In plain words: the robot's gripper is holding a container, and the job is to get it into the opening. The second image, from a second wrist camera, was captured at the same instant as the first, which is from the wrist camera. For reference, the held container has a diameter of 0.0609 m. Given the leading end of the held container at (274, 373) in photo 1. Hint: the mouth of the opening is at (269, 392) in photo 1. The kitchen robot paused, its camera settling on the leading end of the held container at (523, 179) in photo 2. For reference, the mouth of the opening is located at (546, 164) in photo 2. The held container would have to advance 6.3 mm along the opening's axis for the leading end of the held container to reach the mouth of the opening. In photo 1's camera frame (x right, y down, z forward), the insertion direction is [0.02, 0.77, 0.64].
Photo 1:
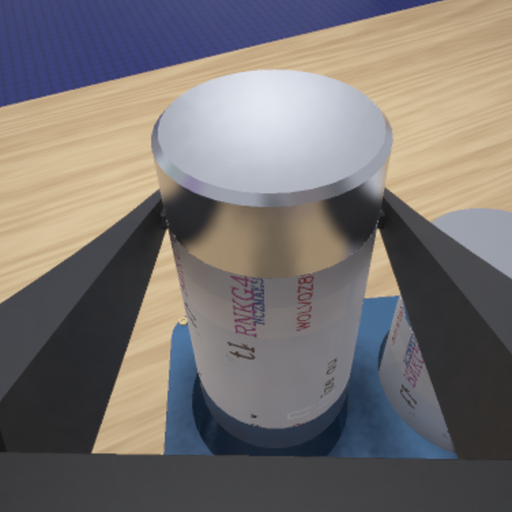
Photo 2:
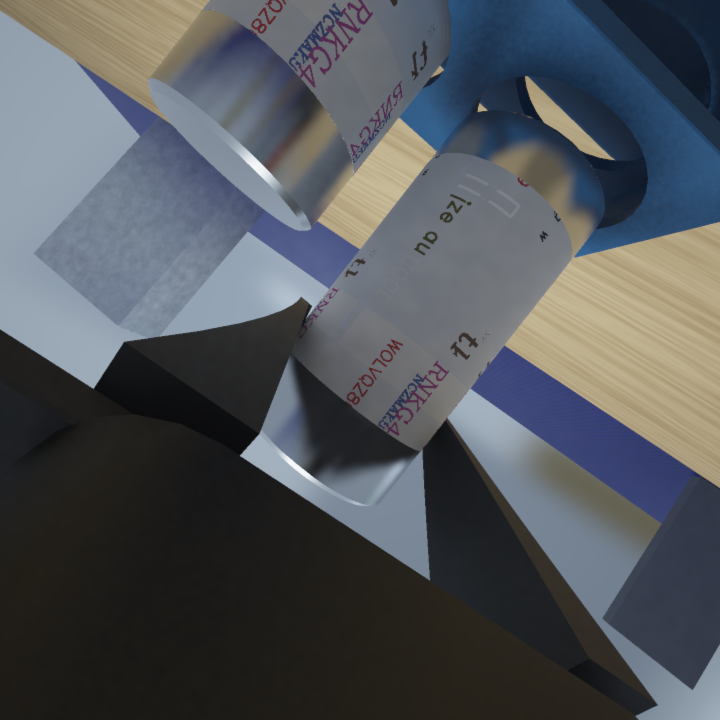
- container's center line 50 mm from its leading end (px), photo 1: (273, 299)
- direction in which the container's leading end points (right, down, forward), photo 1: [0.03, 0.77, 0.64]
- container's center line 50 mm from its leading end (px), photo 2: (437, 288)
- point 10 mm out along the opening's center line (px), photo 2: (528, 186)
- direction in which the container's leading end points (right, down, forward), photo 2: [0.62, -0.79, -0.01]
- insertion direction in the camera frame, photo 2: [0.62, -0.78, -0.01]
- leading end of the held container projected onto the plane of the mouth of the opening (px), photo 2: (533, 165)
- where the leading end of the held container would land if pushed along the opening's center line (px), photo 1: (274, 380)

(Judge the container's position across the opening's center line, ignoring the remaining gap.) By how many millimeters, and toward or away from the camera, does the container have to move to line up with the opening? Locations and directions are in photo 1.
5 mm toward the camera.

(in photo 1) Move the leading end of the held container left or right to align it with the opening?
left

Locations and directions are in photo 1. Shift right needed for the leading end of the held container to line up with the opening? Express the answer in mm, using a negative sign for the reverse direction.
-2

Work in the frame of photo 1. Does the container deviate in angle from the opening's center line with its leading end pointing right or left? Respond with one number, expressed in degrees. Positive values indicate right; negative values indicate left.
0.5
